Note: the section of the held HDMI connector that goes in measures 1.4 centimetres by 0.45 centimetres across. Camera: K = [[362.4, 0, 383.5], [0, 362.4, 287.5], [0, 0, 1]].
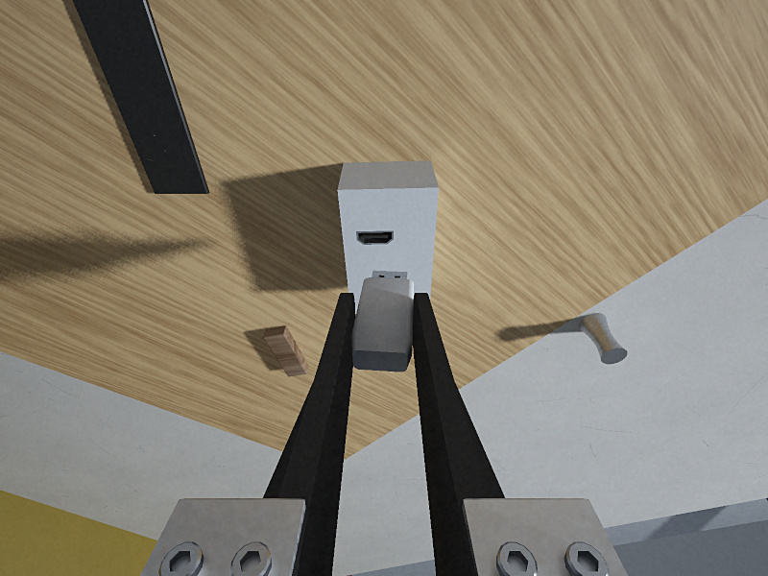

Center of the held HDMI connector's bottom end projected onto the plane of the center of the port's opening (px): [389, 248]
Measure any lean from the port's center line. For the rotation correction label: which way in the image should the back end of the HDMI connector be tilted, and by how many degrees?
Right, 5°
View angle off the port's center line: 31 degrees
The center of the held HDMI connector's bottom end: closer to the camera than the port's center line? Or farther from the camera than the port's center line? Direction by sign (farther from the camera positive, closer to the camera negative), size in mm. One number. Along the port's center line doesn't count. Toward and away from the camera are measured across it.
6
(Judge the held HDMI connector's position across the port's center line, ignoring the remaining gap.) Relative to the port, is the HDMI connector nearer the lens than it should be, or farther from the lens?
Farther
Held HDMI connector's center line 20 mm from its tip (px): [386, 305]
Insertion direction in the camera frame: [0.00, -0.63, 0.77]
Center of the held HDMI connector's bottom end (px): [390, 275]
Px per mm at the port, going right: 2.3
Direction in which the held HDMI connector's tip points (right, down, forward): [0.08, -0.58, 0.81]
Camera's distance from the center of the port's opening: 16.2 cm
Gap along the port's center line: 20 mm
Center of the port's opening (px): [375, 237]
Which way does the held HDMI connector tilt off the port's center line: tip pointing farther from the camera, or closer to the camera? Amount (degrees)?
4 degrees farther
